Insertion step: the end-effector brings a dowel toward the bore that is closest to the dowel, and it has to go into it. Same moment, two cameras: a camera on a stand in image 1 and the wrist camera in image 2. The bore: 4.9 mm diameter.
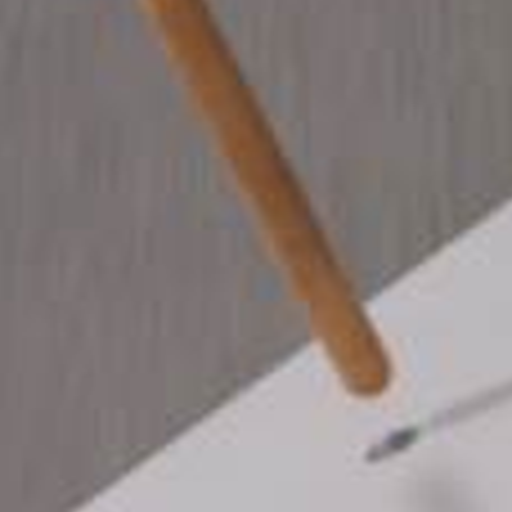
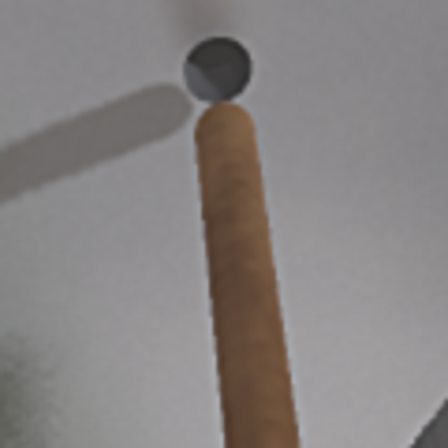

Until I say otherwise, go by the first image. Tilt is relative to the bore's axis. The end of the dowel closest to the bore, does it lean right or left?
It leans left.
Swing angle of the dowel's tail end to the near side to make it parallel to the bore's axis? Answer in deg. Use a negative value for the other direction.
-1
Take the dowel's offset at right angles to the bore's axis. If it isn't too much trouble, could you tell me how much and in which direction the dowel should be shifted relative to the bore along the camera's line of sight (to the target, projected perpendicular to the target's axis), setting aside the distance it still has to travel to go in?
0.9 mm toward the camera
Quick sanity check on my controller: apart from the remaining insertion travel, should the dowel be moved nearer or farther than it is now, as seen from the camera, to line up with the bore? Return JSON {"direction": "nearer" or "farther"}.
{"direction": "nearer"}
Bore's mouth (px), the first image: [393, 444]
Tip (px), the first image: [377, 393]
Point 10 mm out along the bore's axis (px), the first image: [333, 336]
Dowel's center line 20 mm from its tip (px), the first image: [262, 172]
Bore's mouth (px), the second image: [217, 71]
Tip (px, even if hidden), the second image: [223, 118]
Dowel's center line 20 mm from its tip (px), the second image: [245, 301]
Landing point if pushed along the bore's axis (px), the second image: [217, 87]
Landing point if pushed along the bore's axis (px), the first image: [400, 435]
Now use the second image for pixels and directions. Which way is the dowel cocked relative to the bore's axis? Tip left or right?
Right
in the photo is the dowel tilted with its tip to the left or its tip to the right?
right
